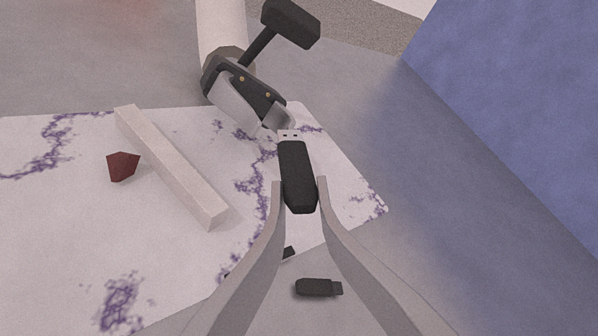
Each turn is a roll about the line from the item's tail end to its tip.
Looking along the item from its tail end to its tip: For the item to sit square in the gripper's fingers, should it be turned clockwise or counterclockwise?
Counterclockwise
